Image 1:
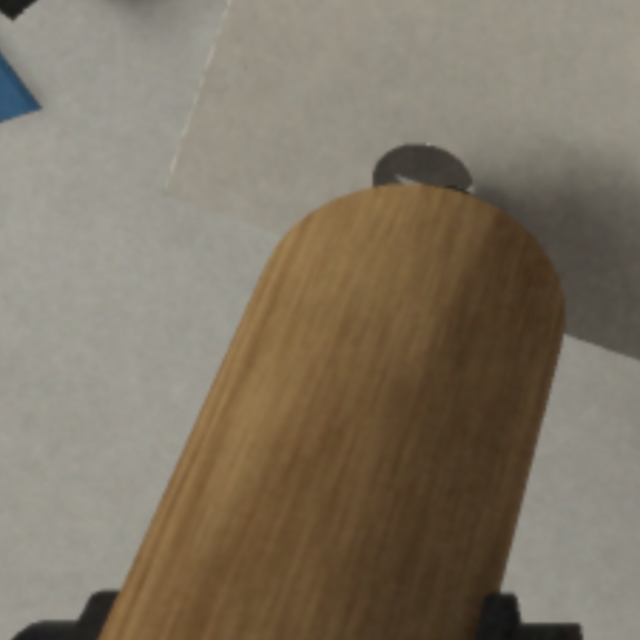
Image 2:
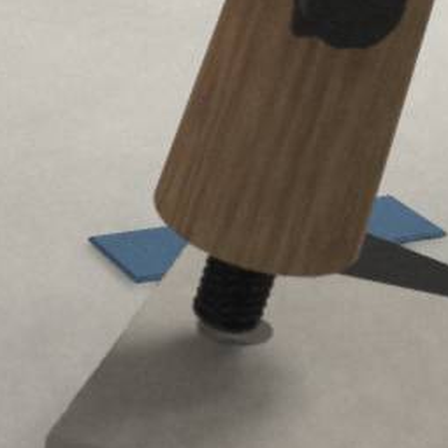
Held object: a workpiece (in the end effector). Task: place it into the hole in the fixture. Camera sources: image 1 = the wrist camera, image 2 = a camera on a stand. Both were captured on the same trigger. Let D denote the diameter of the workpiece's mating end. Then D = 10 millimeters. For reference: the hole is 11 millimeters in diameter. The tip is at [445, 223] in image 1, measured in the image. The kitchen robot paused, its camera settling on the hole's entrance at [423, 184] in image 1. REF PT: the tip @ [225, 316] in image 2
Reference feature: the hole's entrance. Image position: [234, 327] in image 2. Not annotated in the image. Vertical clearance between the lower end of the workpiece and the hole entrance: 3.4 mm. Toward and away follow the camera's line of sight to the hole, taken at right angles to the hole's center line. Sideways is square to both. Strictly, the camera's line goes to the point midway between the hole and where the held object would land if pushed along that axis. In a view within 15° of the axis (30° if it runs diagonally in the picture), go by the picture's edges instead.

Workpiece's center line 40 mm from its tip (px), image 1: [338, 534]
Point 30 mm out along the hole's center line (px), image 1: [324, 418]
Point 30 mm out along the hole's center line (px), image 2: [264, 129]
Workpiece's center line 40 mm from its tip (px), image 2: [312, 52]
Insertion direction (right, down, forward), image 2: [-0.05, 0.85, 0.52]
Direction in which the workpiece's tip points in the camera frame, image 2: [-0.19, 0.80, 0.57]
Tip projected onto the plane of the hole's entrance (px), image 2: [222, 337]
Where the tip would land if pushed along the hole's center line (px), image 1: [453, 201]
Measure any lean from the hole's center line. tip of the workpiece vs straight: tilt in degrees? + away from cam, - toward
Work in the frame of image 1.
+9°
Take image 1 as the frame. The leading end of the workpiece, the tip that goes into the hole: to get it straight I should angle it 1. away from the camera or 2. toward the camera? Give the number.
2
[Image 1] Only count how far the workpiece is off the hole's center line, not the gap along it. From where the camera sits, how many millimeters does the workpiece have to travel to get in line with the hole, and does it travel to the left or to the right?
3.7 mm, to the left
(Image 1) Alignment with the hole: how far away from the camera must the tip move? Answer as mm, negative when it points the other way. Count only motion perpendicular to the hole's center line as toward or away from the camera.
-1.0
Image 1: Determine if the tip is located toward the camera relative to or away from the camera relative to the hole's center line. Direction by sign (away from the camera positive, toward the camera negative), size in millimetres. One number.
1.0
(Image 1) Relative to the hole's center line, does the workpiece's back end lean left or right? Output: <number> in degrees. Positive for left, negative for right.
-1
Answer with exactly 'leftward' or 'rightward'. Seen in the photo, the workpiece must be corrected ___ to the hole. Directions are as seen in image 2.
rightward
